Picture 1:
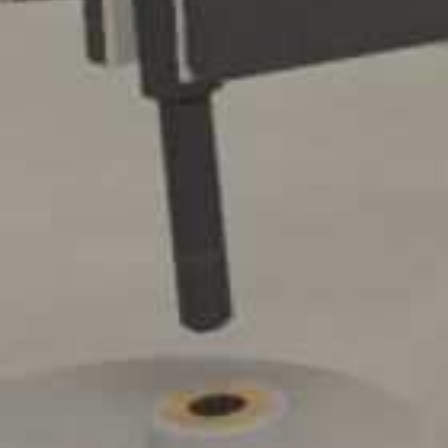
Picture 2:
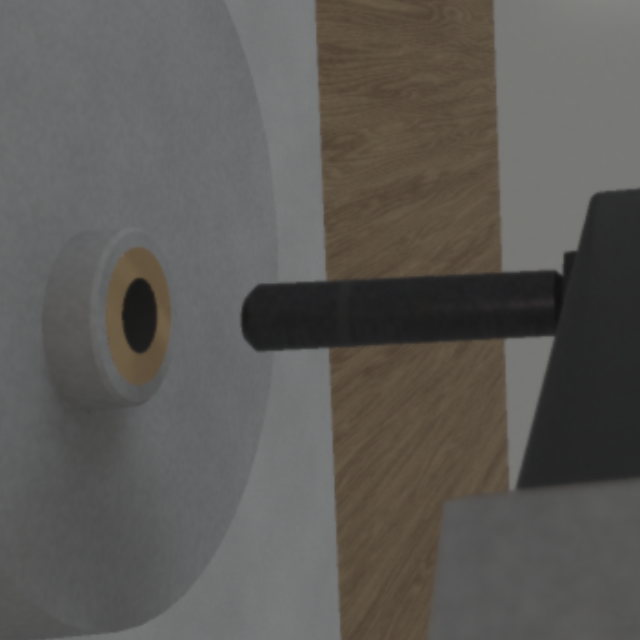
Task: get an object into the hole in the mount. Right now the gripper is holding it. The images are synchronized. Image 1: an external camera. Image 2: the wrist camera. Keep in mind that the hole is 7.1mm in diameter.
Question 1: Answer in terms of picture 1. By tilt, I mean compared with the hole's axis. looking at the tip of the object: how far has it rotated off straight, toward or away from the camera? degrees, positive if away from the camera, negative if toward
-2°

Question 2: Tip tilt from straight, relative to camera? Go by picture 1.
2° toward the camera.

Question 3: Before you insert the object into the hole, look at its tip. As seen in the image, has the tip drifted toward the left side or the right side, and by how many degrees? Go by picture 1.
The right side, 2 degrees

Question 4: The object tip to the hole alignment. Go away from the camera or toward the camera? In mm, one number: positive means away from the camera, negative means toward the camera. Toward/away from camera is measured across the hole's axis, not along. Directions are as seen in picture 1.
-1.2

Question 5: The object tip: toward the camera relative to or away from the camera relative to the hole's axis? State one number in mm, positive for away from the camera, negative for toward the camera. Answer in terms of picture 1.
1.2
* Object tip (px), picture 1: [207, 326]
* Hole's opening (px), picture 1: [216, 405]
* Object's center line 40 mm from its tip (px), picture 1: [175, 8]
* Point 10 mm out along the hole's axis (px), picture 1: [212, 328]
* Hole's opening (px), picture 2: [139, 315]
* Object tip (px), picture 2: [248, 318]
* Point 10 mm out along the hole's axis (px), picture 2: [247, 305]
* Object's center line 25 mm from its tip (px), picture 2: [514, 304]
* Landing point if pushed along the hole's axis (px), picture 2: [142, 327]
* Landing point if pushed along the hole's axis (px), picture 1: [211, 402]

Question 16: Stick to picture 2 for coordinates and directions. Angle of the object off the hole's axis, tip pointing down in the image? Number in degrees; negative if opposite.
-2
